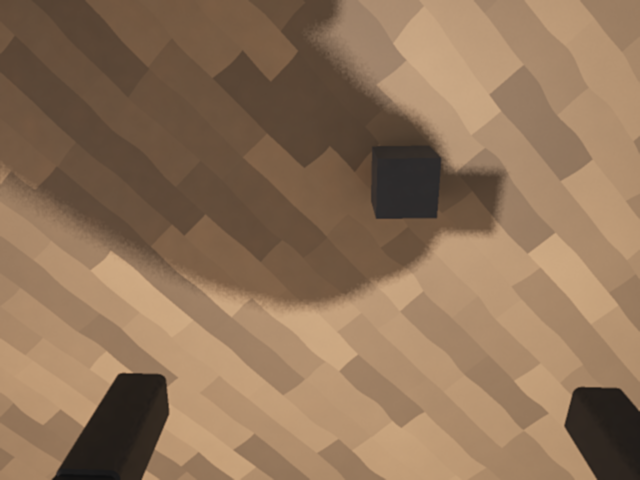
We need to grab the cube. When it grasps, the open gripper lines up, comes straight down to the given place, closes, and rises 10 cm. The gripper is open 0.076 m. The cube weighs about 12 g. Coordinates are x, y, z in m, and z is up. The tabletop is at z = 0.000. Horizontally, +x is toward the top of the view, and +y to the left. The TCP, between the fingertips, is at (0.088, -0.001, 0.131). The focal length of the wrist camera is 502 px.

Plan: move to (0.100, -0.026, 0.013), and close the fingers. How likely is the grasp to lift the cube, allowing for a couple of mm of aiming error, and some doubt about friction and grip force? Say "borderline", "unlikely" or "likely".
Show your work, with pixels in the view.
Open fingertips: (314, 177) and (503, 183)
Their height above the table: 0.013 m
Way in: clear.
The fingers overlap it by 0.011 m from their tips.
Width at the pads: 0.023 m
Once gripped, the pads press on it head-on.
Weight: about 12 g
Center of mass: (403, 181), 0.001 m horizontally from the middle of where it's gripped
The pads can hold that.
Answer: likely

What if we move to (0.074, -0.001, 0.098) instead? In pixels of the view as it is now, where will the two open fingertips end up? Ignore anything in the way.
(211, 356) and (501, 365)

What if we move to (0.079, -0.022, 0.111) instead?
(286, 370) and (611, 380)

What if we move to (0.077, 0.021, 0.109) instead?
(107, 369) and (423, 379)
